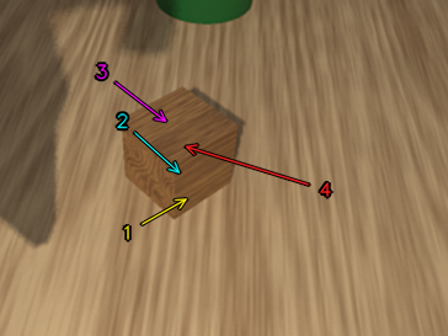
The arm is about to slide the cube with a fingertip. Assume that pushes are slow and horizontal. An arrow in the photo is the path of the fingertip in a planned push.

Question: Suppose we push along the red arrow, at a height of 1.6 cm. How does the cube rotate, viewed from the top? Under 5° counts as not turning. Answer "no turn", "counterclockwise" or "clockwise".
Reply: counterclockwise
